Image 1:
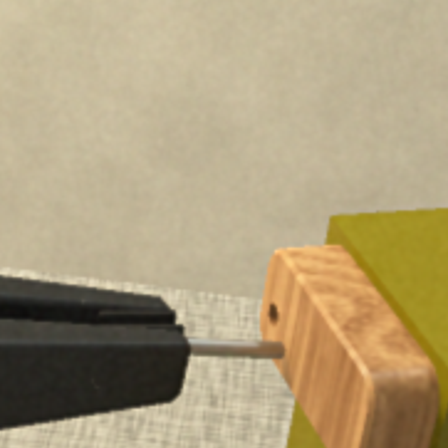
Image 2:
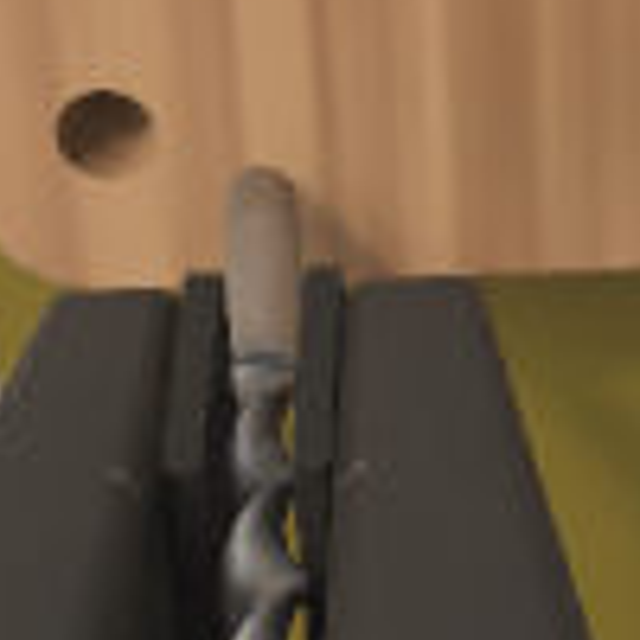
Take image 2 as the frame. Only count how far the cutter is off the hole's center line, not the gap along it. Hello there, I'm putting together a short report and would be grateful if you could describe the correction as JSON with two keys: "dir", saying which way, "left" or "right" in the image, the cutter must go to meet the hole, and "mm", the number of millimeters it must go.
{"dir": "left", "mm": 8.7}
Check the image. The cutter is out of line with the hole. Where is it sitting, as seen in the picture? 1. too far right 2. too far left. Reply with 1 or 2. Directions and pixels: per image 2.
1
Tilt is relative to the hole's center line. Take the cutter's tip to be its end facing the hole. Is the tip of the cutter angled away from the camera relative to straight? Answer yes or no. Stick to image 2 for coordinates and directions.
yes
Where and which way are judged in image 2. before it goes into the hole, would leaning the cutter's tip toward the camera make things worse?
no
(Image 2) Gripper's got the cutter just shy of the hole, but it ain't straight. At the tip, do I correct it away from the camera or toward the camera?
Toward
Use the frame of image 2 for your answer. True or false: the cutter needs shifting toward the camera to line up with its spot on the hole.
True
